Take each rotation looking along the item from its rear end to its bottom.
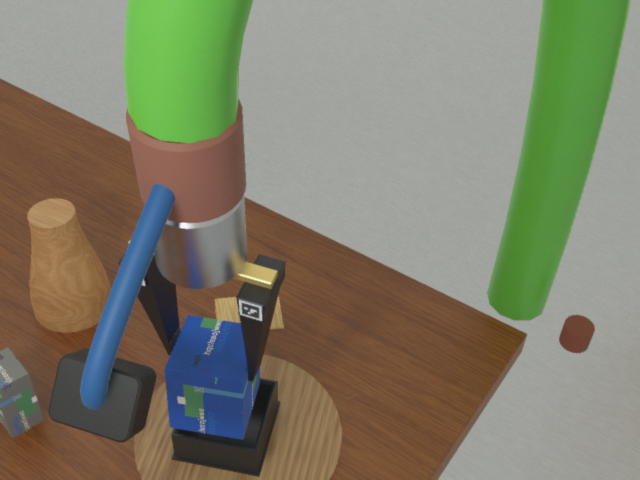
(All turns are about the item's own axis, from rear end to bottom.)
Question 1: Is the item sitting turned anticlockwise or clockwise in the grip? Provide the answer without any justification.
anticlockwise
